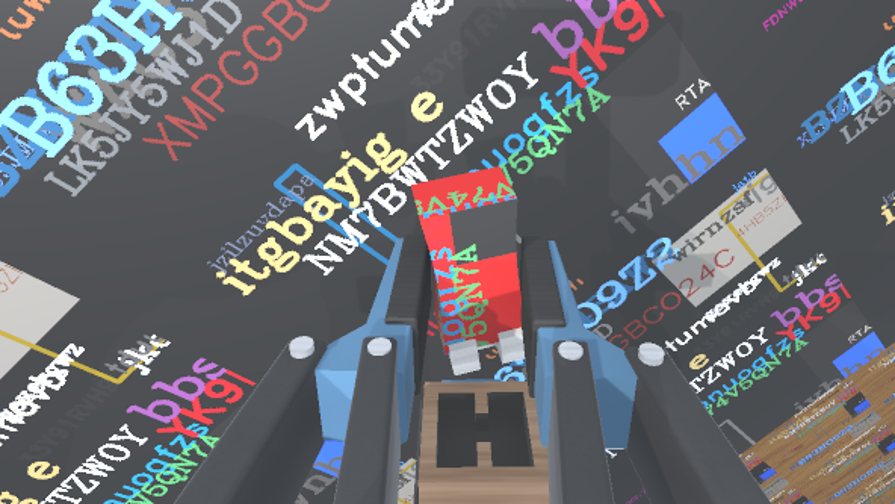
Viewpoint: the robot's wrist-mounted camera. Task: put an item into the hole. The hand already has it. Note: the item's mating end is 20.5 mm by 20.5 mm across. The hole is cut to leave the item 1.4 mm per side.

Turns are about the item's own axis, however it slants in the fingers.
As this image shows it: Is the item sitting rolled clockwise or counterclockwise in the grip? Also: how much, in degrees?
counterclockwise, 13°
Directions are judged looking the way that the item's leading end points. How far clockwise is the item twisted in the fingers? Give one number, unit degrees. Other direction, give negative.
-13
